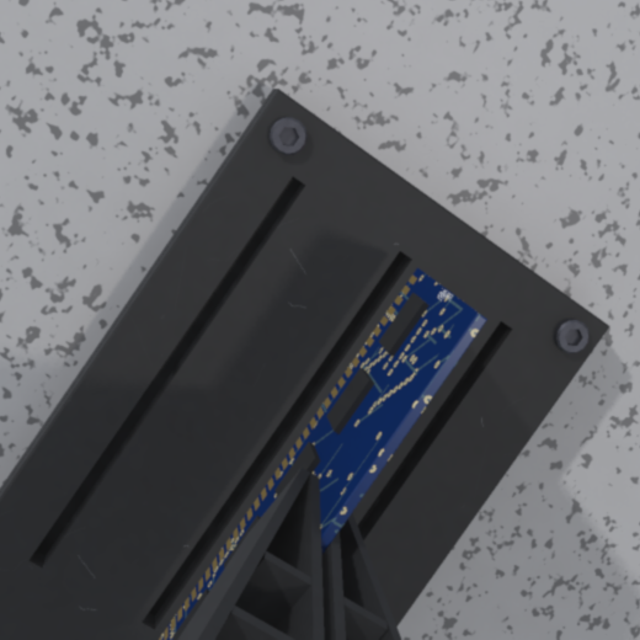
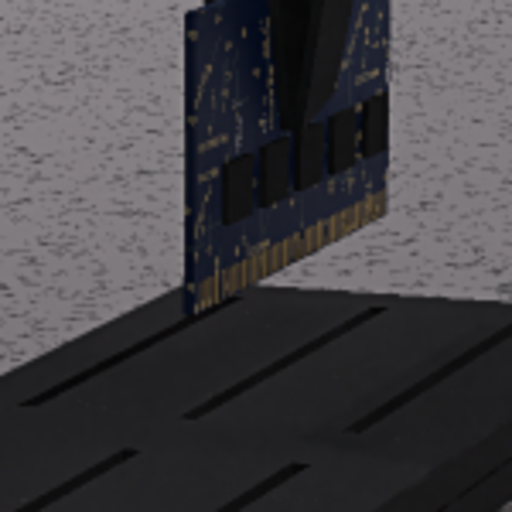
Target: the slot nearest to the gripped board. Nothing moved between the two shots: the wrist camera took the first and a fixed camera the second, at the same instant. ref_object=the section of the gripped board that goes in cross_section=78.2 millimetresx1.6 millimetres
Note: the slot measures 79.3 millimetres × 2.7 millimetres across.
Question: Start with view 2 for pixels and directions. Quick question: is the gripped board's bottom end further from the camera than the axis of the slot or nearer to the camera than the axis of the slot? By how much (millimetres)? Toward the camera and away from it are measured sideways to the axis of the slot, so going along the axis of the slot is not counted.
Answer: 0 mm
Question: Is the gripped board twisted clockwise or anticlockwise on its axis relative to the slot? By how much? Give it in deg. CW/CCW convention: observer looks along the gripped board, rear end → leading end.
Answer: 0.0°
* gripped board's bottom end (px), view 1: (283, 467)
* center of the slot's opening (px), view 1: (275, 442)
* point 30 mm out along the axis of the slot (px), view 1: (294, 502)
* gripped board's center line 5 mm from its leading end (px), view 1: (286, 477)
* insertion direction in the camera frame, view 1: [-0.19, -0.19, 0.96]
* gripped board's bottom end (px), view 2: (290, 262)
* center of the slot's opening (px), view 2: (288, 359)
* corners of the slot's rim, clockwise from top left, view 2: (178, 417), (370, 307), (387, 308), (198, 418)
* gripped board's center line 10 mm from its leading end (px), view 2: (291, 188)
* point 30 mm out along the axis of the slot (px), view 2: (291, 139)
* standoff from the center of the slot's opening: 13 mm
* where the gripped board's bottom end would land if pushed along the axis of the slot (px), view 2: (289, 360)
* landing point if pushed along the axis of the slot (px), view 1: (276, 442)
